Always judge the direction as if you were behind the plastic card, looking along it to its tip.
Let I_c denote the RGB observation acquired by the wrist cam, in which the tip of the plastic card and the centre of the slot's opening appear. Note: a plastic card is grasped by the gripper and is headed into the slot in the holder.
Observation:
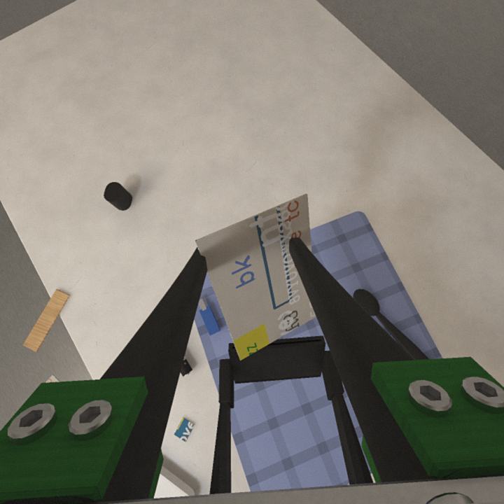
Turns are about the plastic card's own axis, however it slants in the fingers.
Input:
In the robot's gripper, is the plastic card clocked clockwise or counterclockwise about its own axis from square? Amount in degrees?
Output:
Counterclockwise, 24.7 degrees
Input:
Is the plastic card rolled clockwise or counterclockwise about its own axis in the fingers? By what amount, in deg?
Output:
Counterclockwise, 24.7 degrees
